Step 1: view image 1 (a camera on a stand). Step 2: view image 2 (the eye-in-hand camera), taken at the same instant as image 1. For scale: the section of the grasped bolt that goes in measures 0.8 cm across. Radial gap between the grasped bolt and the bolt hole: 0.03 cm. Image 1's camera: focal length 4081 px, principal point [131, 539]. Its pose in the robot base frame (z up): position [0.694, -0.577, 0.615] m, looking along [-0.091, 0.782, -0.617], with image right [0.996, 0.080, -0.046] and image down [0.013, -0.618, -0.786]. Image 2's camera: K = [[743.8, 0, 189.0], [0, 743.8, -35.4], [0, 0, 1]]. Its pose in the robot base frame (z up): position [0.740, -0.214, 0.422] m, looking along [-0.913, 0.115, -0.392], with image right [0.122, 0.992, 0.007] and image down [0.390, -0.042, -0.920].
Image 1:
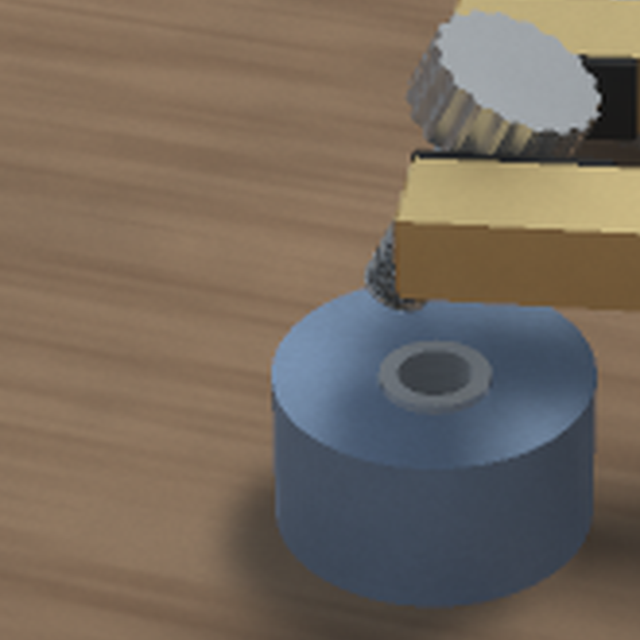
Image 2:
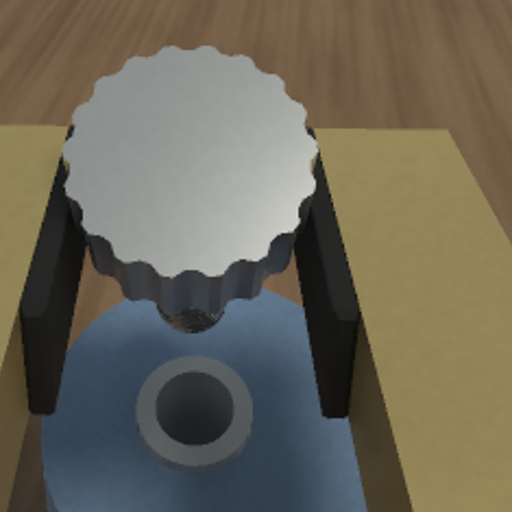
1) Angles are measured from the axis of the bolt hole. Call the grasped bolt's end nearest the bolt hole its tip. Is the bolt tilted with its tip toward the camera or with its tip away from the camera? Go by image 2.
It's tilted 25° with its tip away from the camera.

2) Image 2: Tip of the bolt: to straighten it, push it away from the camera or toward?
Toward

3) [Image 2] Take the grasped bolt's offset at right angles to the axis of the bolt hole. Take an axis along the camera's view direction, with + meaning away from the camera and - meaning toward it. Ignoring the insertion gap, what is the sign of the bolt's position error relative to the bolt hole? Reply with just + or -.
+

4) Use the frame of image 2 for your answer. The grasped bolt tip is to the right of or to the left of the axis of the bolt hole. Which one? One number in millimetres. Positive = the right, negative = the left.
-0.4

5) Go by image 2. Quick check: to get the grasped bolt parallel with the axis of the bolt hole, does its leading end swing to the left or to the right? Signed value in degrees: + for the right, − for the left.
0
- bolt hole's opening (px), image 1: [435, 372]
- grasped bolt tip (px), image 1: [394, 288]
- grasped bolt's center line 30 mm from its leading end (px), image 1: [509, 87]
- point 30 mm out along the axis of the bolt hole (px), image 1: [435, 146]
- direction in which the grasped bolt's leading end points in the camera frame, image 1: [-0.36, 0.67, 0.65]
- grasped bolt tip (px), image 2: [191, 295]
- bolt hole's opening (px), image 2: [194, 406]
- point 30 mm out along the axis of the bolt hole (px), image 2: [197, 182]
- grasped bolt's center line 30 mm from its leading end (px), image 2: [190, 162]
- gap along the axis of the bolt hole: 11.3 mm
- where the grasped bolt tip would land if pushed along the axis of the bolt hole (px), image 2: [191, 369]
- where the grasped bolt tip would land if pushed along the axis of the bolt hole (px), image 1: [395, 371]
